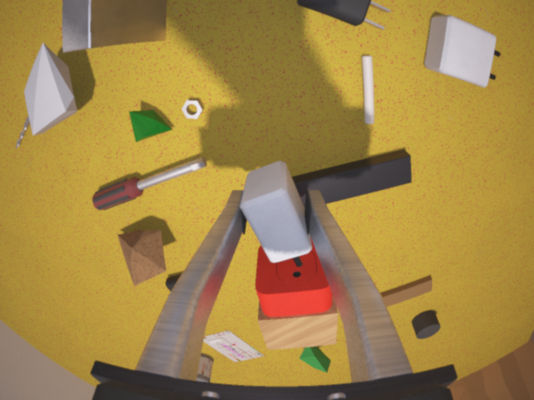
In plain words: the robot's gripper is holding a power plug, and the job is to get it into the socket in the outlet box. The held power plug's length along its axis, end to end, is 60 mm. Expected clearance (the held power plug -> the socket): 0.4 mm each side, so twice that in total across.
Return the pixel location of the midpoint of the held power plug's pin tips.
[298, 255]
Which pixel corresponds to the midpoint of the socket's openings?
[296, 264]
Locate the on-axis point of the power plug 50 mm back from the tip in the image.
[270, 194]
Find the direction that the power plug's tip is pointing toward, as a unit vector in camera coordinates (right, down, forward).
[0.40, 0.80, 0.44]
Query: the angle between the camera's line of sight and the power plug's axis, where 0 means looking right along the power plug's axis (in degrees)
49°
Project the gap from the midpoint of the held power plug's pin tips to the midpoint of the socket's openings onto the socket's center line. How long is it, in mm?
14.8 mm
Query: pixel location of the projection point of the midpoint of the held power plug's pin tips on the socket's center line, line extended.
[294, 249]
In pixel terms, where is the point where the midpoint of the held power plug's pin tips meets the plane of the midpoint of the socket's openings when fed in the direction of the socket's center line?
[300, 270]
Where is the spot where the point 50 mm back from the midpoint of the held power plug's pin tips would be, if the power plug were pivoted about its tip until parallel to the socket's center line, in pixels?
[290, 191]
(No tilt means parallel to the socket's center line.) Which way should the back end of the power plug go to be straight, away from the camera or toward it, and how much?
Toward the camera, 2 degrees.
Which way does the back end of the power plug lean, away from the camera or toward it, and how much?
Away from the camera, 2 degrees.
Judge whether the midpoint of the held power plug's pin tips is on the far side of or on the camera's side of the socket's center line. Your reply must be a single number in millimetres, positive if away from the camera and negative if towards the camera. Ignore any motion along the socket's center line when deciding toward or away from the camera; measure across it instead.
-6.2
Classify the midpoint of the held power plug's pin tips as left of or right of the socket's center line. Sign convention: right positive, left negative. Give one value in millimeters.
2.7
